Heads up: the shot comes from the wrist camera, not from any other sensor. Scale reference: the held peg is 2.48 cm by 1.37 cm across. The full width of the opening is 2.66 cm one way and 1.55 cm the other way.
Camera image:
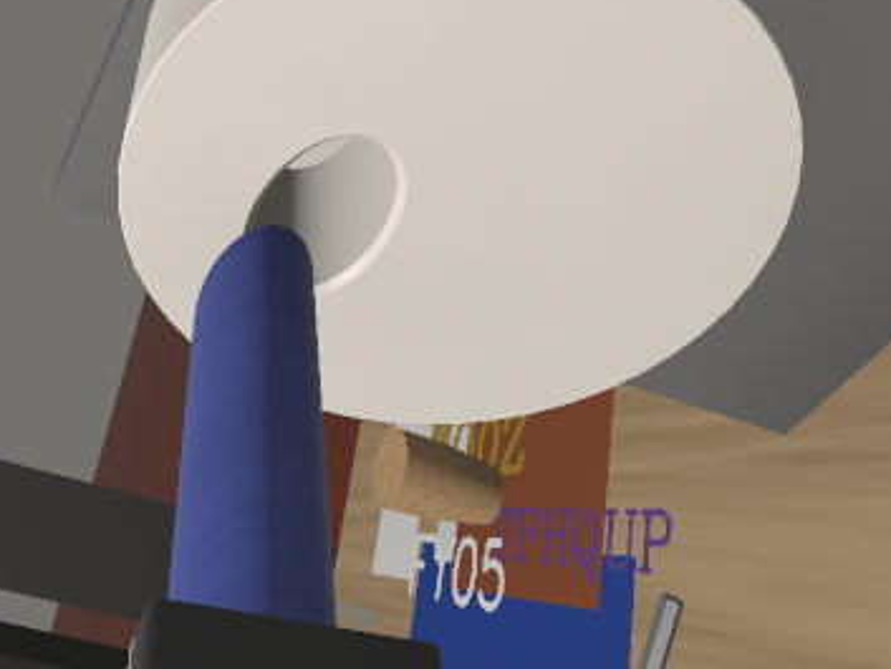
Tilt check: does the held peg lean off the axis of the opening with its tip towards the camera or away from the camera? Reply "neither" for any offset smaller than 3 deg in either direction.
Away
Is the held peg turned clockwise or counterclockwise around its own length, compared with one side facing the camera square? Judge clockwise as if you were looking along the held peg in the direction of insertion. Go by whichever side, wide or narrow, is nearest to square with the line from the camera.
Clockwise
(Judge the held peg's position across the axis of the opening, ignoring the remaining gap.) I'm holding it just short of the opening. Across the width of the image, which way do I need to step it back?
To the right.
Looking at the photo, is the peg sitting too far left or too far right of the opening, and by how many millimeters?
Too far left, 8.4 mm
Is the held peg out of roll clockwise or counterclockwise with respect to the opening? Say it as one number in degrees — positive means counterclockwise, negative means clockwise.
7
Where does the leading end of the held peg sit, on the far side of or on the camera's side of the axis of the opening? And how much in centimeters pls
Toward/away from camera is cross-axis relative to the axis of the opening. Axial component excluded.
1.01 cm to the far side
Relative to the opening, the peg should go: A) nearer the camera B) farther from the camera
A
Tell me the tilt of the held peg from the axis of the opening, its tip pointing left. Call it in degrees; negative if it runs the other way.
1
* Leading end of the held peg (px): [252, 305]
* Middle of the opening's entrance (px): [322, 222]
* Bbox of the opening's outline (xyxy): [249, 141, 397, 294]
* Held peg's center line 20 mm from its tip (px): [250, 426]
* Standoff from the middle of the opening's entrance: 0.41 cm
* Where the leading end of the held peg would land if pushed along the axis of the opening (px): [253, 281]
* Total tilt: 8 deg
